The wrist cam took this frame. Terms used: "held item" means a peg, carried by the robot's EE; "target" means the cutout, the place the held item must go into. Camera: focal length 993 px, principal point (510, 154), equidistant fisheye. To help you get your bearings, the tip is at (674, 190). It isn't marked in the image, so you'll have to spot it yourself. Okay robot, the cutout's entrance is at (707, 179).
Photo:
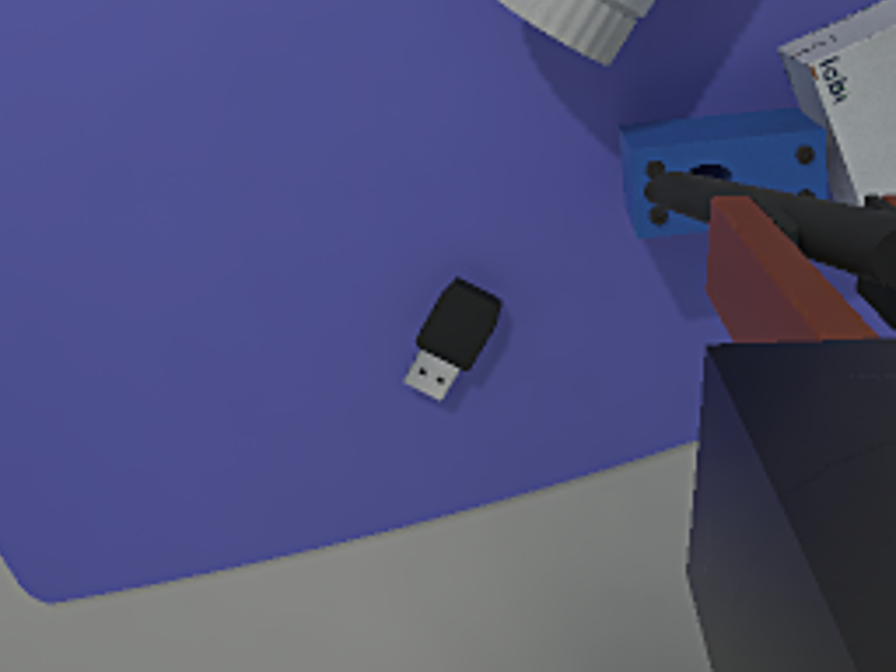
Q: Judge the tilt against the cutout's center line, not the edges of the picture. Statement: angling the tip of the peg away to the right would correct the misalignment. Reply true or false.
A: true
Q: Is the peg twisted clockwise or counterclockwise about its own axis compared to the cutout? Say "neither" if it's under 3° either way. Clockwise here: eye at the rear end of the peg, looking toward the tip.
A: Clockwise
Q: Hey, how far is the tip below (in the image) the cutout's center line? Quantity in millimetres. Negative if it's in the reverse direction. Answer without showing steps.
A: -10
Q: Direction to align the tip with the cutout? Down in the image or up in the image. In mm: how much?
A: Down, 10 mm
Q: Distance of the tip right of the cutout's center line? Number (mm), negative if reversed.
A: -15
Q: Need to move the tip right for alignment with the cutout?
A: Yes
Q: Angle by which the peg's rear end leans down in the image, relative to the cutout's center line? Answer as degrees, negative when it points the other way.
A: -12
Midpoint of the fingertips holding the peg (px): (812, 244)
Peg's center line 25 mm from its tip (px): (716, 201)
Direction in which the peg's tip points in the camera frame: [-0.11, -0.04, 0.99]
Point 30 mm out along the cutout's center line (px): (734, 217)
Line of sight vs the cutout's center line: 19°
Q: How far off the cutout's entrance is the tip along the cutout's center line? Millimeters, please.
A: Unclear at this size: probably 25 to 49 mm. A closer look would help.
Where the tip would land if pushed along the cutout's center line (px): (644, 136)
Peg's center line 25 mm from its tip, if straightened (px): (698, 232)
